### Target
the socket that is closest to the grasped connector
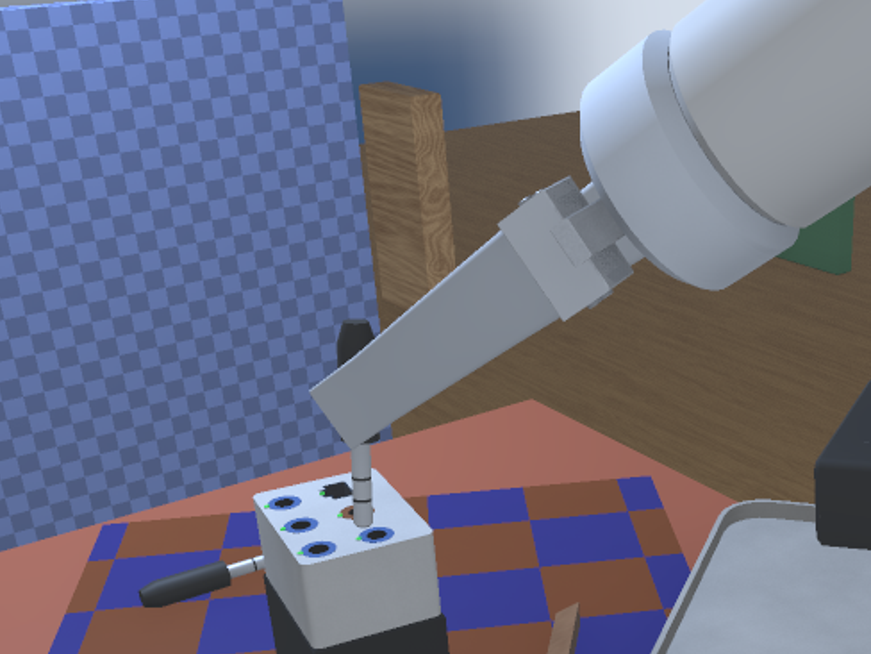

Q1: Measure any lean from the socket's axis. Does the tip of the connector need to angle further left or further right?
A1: Further right

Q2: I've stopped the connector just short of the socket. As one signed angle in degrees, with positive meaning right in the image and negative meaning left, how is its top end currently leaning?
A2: 5°

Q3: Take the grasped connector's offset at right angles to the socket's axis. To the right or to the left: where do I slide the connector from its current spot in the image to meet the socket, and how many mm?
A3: To the right, 3.9 mm

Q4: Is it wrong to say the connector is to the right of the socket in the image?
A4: Yes

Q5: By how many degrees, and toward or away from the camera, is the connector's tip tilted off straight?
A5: 6 degrees, toward the camera.

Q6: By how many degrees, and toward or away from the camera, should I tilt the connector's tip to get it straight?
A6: 6 degrees, away from the camera.

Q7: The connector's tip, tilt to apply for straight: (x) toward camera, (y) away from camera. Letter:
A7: y

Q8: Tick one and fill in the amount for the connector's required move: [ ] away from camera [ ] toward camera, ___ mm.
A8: Away from camera, 2.4 mm
